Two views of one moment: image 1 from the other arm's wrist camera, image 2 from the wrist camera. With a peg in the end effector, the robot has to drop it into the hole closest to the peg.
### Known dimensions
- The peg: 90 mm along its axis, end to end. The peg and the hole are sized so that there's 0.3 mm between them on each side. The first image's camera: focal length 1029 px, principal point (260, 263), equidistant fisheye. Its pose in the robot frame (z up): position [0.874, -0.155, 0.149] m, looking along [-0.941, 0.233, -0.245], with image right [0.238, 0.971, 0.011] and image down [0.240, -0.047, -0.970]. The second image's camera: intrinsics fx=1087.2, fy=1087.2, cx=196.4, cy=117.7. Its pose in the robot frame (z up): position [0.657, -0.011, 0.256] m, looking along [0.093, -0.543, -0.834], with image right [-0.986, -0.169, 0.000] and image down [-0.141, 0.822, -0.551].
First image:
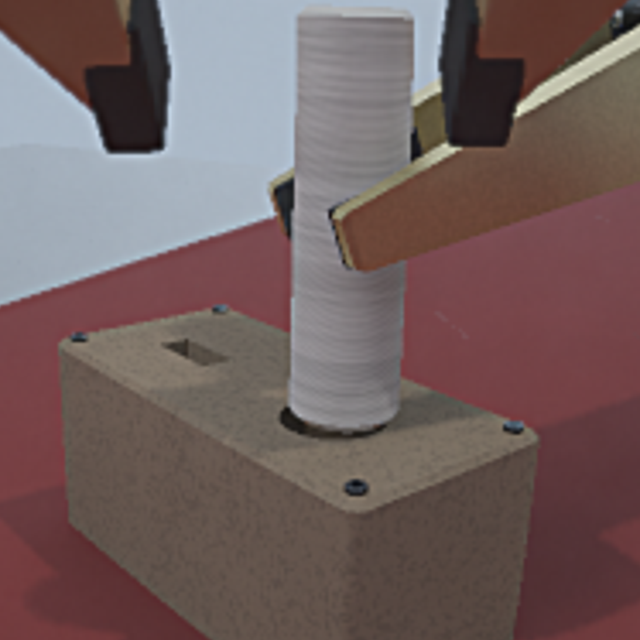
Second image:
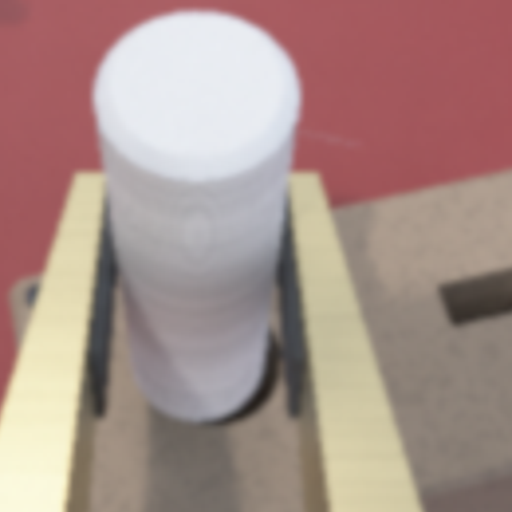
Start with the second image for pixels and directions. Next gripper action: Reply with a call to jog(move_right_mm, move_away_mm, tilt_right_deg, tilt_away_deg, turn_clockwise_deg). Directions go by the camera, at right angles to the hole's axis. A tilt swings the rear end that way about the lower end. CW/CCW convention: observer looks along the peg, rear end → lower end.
jog(3.7, 0.8, 0, 0, 0)
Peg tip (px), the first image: (343, 414)
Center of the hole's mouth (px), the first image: (332, 417)
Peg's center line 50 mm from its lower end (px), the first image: (351, 195)
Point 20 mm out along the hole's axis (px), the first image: (335, 335)
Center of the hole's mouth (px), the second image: (216, 360)
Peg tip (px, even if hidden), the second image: (196, 359)
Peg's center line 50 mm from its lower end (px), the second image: (196, 237)
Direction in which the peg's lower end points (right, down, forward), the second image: [0.00, 0.55, 0.83]
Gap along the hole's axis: 2.3 mm
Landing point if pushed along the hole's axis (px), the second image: (196, 363)
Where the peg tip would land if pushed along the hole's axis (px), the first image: (343, 423)
